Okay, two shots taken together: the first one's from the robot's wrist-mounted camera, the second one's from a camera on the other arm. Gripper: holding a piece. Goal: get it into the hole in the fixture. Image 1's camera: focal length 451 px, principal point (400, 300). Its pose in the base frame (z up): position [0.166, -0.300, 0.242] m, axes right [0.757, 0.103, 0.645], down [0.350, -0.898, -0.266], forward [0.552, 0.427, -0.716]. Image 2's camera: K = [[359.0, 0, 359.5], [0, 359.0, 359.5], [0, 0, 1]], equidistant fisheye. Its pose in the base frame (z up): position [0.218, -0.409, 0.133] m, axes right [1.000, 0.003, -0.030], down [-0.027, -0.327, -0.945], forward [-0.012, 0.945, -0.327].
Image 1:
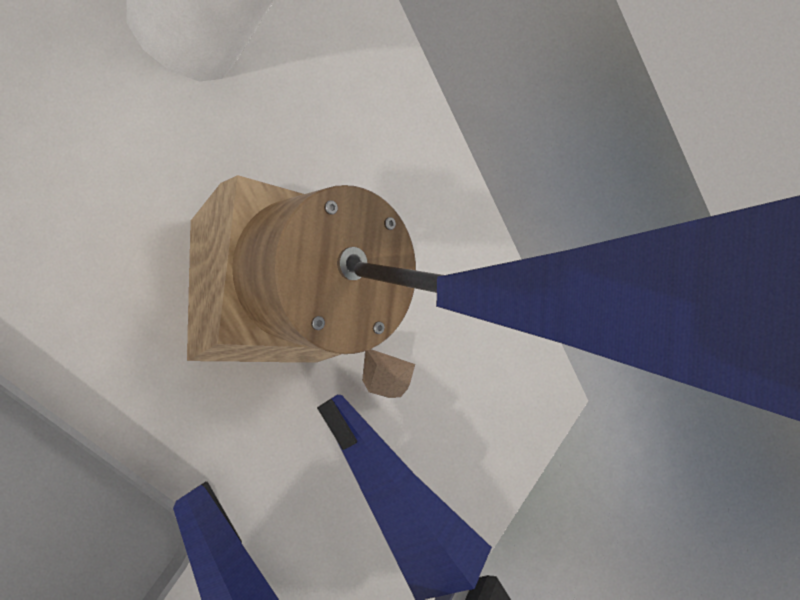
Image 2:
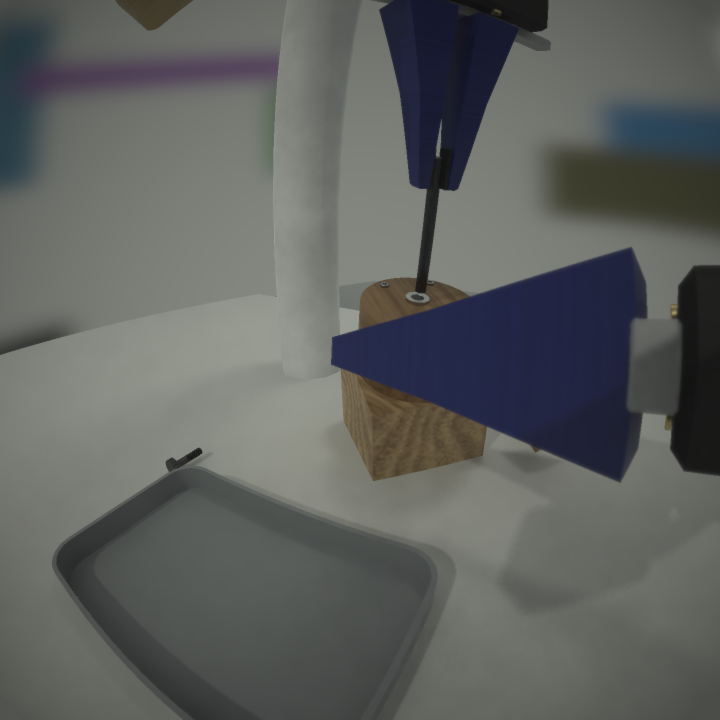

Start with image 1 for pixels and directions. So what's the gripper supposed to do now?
Tilt the piece's rear end 6 deg toward the top of the picture and 5 deg away from the viewer, pivoting on its leading end. Move the piece 2 mm toward the top of the picture. Then slide it straight in.
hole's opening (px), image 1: (354, 263)
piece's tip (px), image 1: (360, 269)
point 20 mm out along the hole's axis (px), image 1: (383, 262)
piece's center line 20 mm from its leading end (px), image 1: (388, 274)
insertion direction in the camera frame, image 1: [-0.64, -0.04, 0.76]
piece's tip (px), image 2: (420, 290)
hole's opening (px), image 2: (417, 297)
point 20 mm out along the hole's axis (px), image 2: (422, 264)
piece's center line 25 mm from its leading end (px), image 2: (425, 250)
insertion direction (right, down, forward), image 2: [-0.05, 0.80, 0.59]
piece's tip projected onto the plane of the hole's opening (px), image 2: (419, 299)
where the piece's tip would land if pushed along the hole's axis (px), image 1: (353, 269)
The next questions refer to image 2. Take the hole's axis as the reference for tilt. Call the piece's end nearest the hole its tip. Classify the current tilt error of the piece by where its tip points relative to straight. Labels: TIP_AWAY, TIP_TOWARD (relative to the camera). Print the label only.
TIP_AWAY
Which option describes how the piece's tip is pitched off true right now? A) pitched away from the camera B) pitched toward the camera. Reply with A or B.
A
